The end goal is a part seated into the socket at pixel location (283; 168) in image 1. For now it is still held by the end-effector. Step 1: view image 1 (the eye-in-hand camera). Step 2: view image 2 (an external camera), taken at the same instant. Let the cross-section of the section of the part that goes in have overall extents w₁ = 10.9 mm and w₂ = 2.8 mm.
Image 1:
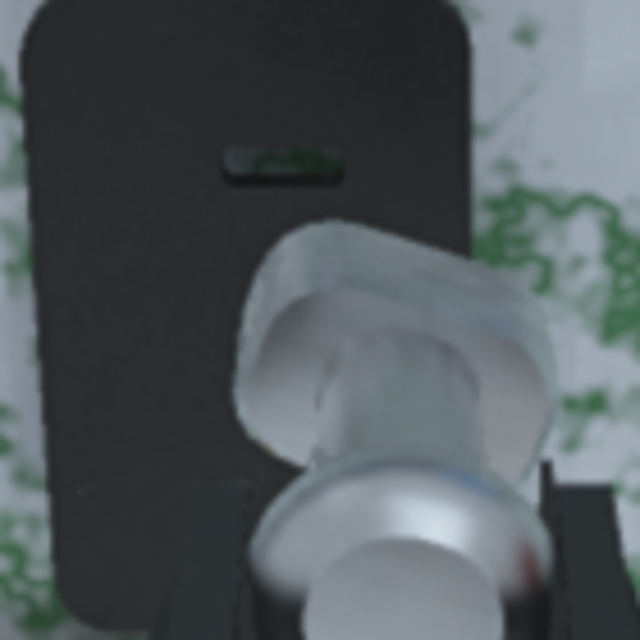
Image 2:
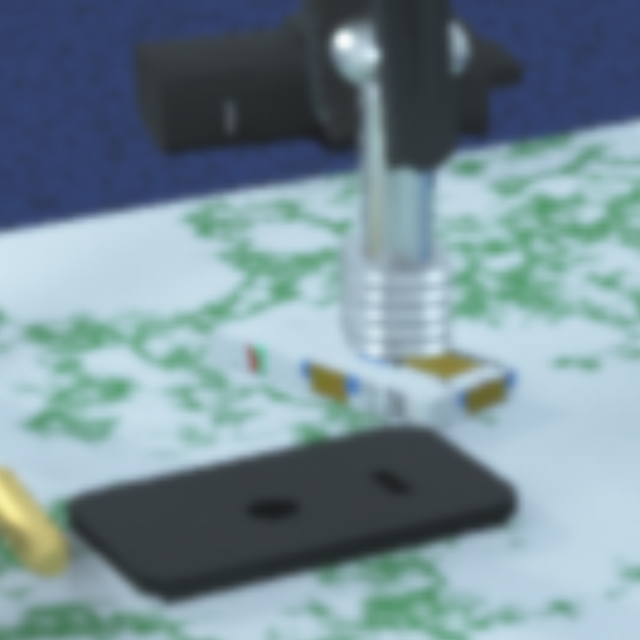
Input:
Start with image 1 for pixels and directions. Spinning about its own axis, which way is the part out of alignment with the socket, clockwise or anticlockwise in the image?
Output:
It's out clockwise.
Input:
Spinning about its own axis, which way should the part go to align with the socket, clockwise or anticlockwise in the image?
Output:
It should go anticlockwise.
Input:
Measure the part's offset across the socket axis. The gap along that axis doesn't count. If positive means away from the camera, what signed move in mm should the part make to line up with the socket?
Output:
-3.1 mm
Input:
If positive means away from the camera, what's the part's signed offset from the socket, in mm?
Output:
+3.1 mm
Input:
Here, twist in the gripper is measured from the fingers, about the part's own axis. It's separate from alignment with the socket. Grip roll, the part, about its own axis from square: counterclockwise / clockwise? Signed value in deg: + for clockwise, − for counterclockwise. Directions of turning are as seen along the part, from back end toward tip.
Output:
19
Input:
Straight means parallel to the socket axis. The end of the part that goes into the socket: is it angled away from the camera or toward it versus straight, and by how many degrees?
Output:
Away from the camera, 3°
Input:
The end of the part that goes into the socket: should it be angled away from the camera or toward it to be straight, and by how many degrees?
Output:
Toward the camera, 3°
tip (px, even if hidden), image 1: (395, 315)
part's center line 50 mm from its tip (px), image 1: (401, 560)
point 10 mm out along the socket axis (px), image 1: (279, 206)
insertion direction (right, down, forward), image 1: [0.01, -0.42, 0.91]
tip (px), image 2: (394, 360)
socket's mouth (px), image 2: (391, 482)
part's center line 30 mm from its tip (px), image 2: (397, 193)
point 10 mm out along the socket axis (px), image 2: (389, 430)
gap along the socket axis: 27.6 mm
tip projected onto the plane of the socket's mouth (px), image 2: (401, 507)
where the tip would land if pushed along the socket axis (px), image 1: (394, 201)
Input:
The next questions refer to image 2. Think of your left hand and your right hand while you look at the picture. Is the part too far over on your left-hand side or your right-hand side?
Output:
It's too far over on the right-hand side.
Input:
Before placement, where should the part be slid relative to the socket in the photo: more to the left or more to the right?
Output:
It should be slid more to the left.
